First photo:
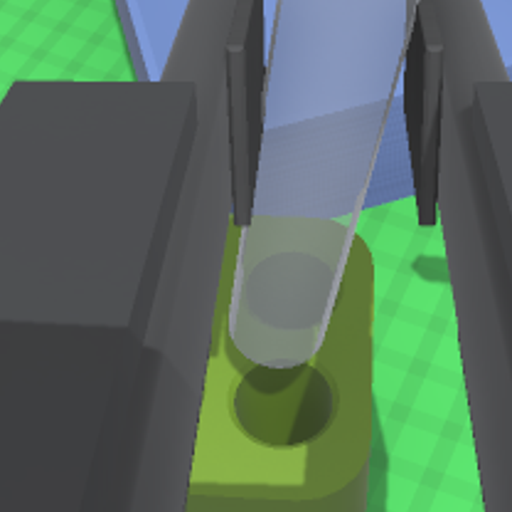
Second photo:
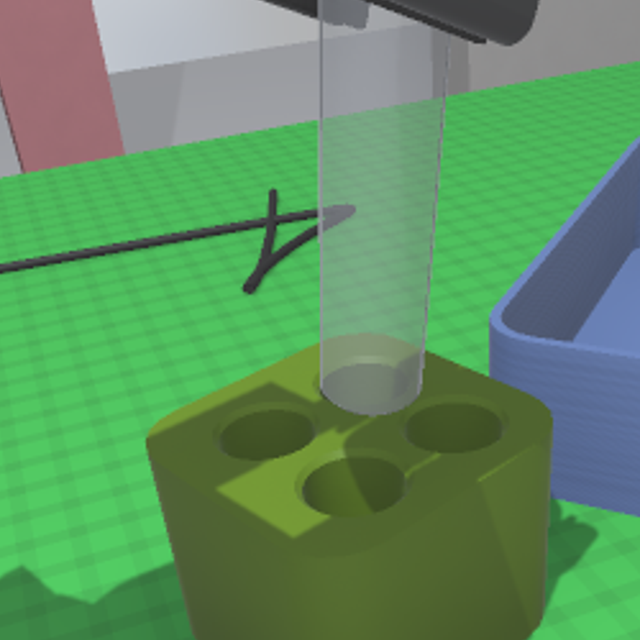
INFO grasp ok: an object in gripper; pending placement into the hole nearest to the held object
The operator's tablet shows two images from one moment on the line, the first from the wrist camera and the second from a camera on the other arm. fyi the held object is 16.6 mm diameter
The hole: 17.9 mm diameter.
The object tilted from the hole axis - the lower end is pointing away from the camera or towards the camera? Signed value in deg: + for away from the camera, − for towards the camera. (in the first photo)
1.1
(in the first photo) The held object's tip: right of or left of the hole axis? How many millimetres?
0 mm
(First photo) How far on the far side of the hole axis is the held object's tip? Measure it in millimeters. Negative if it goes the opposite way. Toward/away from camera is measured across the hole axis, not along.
6
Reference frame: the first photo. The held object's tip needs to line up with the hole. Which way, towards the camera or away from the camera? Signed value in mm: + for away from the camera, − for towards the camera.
-6
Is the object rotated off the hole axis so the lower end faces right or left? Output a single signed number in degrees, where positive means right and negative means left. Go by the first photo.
-8.5
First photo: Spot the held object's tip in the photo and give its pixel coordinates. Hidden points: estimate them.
[276, 328]
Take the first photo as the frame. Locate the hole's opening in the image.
[283, 398]
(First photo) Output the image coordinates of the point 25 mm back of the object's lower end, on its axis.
[293, 248]
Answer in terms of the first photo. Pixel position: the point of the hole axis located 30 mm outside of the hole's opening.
[275, 314]
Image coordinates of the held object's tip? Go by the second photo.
[370, 387]
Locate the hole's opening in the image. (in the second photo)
[353, 480]
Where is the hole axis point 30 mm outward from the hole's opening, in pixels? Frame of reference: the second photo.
[337, 318]
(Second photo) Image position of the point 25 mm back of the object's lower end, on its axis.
[376, 248]
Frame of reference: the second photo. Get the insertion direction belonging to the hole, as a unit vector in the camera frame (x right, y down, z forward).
[0.08, 0.81, 0.58]
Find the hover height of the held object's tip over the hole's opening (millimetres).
15
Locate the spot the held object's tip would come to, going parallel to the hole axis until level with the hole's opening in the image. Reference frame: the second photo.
[376, 462]
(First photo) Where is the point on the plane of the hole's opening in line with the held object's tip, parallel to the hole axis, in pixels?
[279, 368]
